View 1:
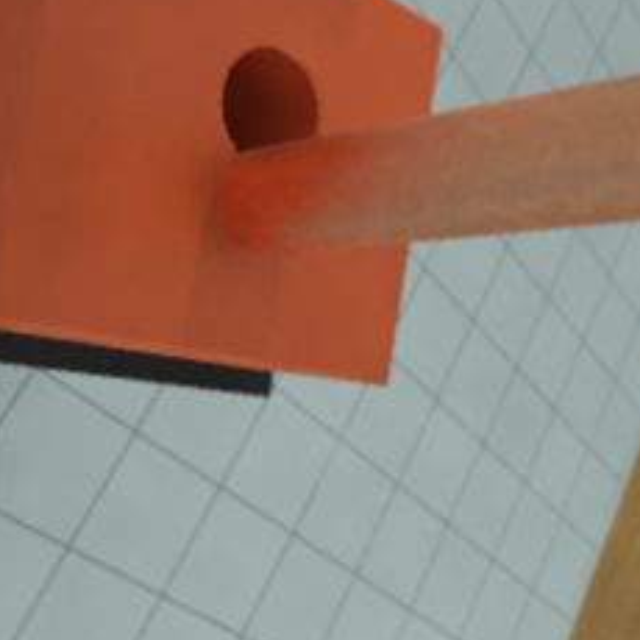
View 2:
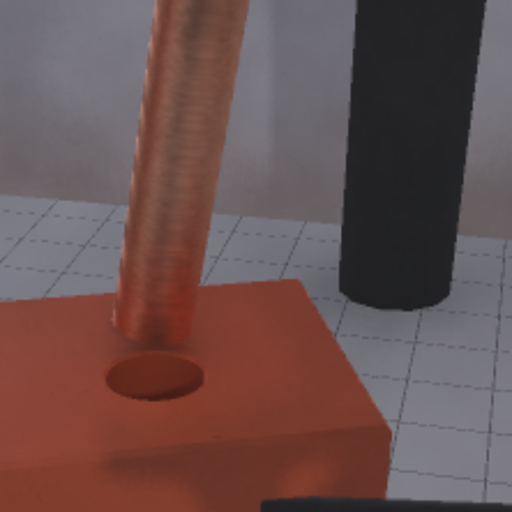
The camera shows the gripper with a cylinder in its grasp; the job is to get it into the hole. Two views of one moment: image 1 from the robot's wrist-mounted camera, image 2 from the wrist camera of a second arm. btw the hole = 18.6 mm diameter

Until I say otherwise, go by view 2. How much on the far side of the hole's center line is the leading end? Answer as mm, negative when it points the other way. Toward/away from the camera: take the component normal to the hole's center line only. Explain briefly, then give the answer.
View 2: leading end at (152, 324), hole at (155, 374)
View 1: leading end at (265, 203), hole at (274, 110)
Let g be the gap along the axis, d the offset away from view 2's camera, and s the offset to the right in view 2
s ≈ -0.4 mm
In view 2 it looks 9.9 mm out along the axis: 0.88 g + 0.48 d = 9.9
In view 1 it looks 13.3 mm across the axis (down is positive): 0.89 d - 0.46 s = 13.3
Solving: g = 3.2 mm, d = 14.7 mm
So: +14.7
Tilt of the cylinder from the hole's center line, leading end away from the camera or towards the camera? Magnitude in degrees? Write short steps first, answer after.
If it were straight, the cylinder would be seen about 64° from end-on
It's seen about 61° from end-on
Its tail end leans 64 - 61 = 3° towards the camera, so its leading end points away from the camera
So: away, 3°
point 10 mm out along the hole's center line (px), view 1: (322, 109)
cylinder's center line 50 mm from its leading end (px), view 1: (508, 167)
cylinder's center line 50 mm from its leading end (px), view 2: (190, 76)
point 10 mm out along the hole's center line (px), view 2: (154, 327)
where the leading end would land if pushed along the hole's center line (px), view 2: (152, 339)
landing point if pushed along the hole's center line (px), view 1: (250, 202)
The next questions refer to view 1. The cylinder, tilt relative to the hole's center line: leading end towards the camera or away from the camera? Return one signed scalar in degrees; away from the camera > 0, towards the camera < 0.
+7
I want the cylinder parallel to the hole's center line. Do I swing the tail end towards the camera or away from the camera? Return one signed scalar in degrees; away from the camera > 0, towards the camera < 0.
+7
